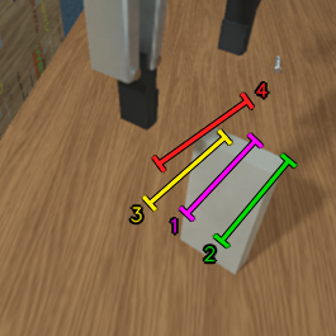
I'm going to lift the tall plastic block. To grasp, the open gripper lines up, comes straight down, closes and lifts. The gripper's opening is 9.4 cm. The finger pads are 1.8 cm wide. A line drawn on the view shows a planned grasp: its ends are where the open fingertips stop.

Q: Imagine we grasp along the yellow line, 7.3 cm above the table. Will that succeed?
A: Yes
